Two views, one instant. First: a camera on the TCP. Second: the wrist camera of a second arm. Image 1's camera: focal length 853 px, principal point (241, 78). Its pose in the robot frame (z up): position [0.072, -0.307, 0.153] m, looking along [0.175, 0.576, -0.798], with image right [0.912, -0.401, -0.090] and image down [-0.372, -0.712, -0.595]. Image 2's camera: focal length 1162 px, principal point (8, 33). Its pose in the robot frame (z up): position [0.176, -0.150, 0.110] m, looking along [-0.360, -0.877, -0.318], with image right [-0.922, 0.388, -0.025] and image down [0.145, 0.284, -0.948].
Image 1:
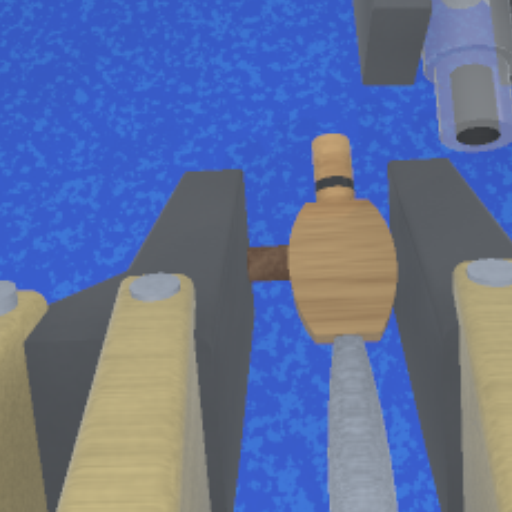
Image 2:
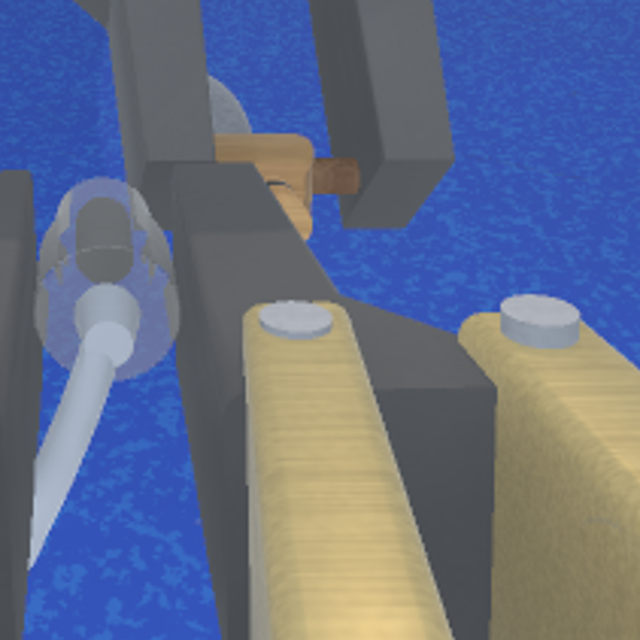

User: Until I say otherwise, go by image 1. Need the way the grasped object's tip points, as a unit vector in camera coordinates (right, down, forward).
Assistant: [-0.03, -0.87, 0.50]
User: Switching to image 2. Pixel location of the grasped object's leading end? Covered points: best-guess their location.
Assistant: (289, 226)
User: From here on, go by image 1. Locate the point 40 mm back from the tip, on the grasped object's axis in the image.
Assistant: (357, 437)
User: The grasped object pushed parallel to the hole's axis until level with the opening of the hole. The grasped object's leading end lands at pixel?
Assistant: (330, 139)
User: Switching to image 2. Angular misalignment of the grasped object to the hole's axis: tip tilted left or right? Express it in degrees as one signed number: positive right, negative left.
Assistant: 4
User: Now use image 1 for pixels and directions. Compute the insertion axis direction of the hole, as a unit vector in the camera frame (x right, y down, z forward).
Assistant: [0.03, -0.87, 0.49]
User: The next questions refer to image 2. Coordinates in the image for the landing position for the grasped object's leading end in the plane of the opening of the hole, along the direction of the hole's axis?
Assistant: (289, 227)
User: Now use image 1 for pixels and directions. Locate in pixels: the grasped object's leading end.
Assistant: (330, 141)
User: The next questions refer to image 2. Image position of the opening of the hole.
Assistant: (103, 222)
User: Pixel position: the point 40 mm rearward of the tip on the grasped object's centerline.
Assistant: (224, 128)
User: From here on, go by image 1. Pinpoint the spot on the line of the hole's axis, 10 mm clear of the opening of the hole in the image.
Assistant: (485, 202)
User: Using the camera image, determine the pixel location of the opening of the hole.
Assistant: (478, 136)
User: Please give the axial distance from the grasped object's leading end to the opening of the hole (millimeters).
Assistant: 0.3 mm
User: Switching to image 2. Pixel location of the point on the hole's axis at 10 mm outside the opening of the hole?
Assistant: (101, 192)
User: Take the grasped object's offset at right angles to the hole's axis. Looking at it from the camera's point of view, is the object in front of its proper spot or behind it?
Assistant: behind
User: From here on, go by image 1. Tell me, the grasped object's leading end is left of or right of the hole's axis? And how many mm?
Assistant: left, 20.9 mm
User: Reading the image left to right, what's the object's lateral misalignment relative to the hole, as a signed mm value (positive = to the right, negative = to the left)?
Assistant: -20.9 mm
